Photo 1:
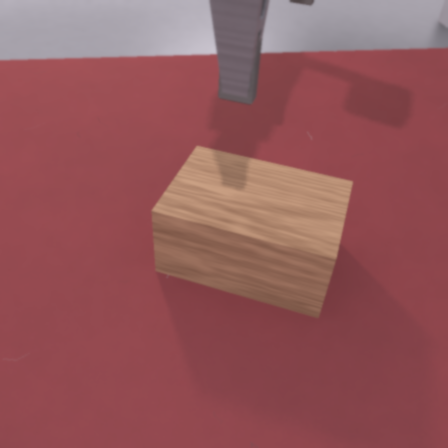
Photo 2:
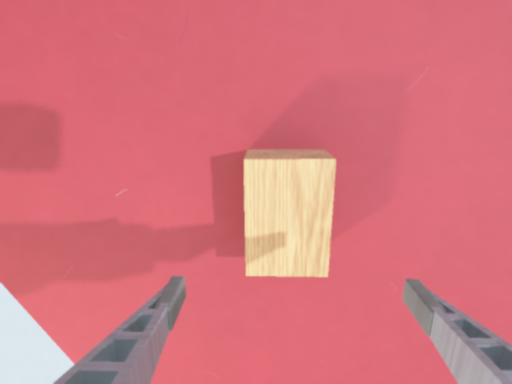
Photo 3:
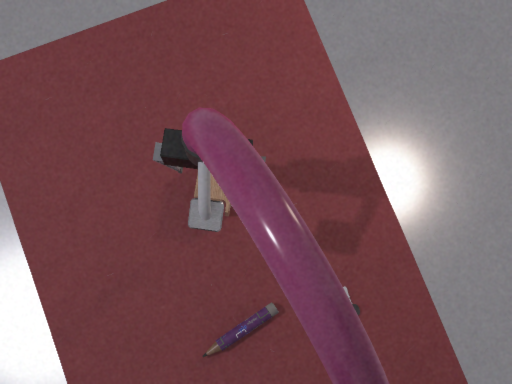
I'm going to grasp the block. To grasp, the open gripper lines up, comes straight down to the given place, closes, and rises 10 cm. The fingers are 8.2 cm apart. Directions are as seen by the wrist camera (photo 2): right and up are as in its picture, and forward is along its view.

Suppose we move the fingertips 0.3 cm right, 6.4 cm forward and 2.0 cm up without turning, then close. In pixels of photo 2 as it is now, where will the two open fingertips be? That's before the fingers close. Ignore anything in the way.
(216, 218) and (354, 219)

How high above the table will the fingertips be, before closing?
3.1 cm

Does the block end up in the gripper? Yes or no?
Yes
